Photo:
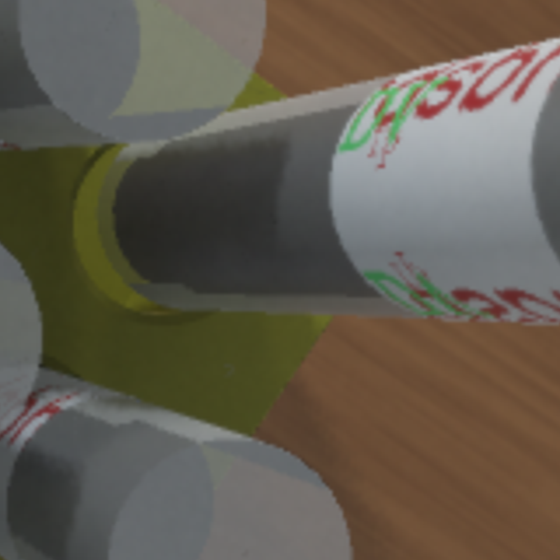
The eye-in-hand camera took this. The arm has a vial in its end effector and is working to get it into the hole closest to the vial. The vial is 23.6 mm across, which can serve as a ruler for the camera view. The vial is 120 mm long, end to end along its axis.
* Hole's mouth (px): (166, 223)
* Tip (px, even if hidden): (183, 216)
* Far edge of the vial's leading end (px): (263, 221)
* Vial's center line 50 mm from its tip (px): (394, 197)
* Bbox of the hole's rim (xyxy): [77, 131, 254, 315]
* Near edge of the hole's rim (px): (77, 217)
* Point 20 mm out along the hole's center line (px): (233, 228)
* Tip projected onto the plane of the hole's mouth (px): (159, 215)

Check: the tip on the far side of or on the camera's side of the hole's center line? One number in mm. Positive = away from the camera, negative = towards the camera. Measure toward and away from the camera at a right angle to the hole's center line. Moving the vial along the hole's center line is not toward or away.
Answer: -1.1

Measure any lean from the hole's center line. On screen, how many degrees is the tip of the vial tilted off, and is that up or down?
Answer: 4°, down
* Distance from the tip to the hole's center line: 1.5 mm
